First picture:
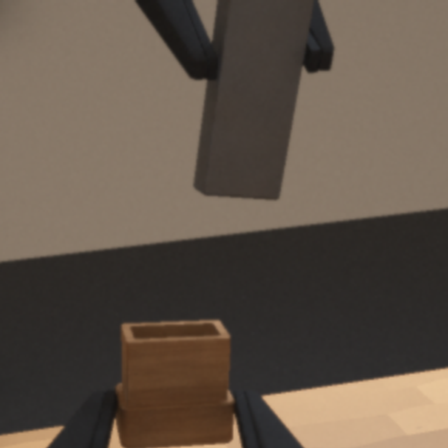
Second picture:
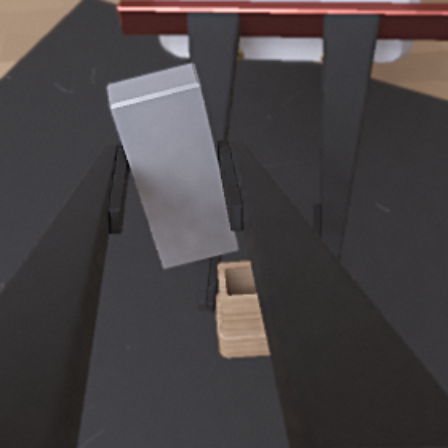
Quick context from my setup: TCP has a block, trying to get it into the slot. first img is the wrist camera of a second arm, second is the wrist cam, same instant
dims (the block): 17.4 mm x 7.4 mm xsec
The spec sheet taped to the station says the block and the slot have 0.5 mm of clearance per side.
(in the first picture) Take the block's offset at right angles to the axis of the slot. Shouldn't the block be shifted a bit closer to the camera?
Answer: Yes
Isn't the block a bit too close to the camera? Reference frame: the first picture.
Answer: No
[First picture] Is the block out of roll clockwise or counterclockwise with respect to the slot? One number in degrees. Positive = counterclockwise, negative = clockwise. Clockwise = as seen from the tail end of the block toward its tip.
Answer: 8
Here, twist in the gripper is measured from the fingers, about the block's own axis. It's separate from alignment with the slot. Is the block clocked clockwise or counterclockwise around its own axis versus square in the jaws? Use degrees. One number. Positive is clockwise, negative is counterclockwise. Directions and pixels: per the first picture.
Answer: -8
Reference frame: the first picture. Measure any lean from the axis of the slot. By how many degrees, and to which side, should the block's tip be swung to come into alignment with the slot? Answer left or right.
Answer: 6 degrees, right
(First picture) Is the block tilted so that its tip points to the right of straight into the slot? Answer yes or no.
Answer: no
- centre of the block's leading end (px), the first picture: [235, 194]
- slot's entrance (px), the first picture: [174, 330]
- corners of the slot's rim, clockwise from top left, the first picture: [129, 326], [213, 322], [221, 335], [134, 339]
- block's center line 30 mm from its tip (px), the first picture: [258, 43]
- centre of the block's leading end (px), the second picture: [198, 248]
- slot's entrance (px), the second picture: [261, 279]
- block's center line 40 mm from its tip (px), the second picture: [162, 117]
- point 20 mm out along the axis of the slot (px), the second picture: [259, 229]
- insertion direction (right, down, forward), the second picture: [0.12, 0.75, 0.65]
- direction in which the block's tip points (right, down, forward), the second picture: [0.22, 0.76, 0.61]
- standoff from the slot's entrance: 26.7 mm
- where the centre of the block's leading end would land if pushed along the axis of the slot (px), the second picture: [207, 315]
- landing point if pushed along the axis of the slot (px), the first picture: [230, 314]
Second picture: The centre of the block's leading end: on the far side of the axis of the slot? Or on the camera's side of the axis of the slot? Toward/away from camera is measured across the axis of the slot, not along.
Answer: camera's side
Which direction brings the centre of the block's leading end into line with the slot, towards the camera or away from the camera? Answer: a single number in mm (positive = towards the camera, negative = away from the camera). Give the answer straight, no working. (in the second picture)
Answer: -9.7
